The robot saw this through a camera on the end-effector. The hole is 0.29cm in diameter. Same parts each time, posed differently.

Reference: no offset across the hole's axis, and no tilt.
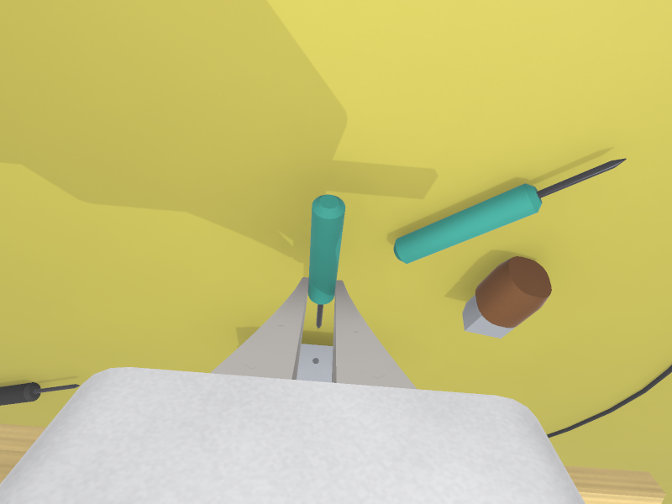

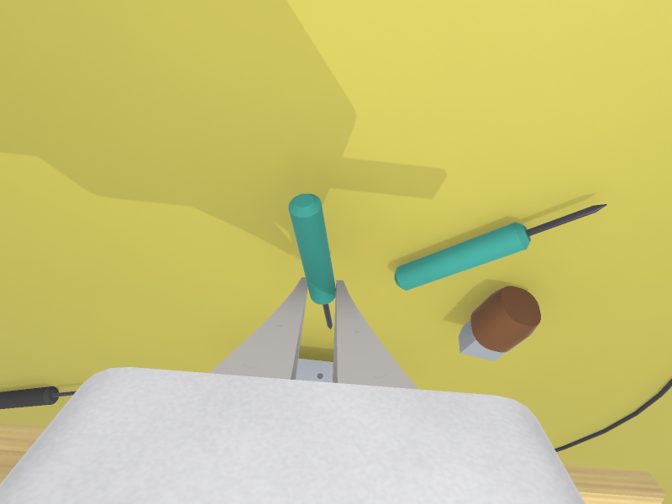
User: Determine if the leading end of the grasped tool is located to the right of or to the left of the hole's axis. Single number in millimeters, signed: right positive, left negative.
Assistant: 2.2
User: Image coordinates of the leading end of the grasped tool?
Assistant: x=330, y=329
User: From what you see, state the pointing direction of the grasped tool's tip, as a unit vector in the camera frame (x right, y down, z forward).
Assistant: [0.10, 0.62, 0.78]
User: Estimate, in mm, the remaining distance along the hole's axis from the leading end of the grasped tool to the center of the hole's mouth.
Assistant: 46.1 mm
